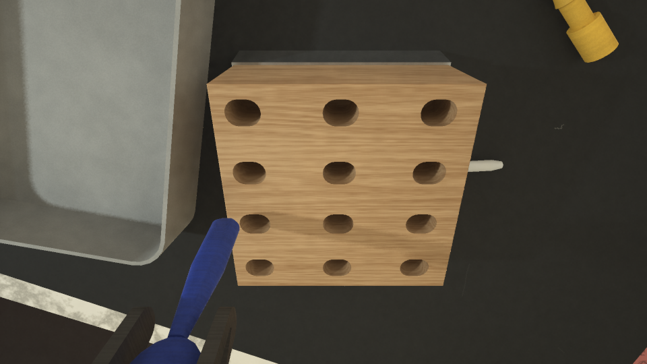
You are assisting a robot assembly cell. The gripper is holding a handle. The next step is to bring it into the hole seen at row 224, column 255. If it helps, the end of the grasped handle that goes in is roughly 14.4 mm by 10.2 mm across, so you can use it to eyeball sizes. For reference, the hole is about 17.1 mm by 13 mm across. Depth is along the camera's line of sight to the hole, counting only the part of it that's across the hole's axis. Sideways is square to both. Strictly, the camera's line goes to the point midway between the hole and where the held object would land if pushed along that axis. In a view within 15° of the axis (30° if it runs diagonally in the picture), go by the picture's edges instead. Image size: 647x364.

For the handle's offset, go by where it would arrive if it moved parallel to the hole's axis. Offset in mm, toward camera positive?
2.3 mm

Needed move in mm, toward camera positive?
-2.3 mm

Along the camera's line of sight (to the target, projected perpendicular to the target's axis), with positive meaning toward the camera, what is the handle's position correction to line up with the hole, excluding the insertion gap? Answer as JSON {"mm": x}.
{"mm": -2.3}

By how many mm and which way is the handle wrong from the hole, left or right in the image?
13.9 mm left

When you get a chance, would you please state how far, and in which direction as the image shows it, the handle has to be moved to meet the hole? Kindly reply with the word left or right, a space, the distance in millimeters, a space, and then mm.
right 13.9 mm

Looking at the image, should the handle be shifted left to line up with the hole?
No
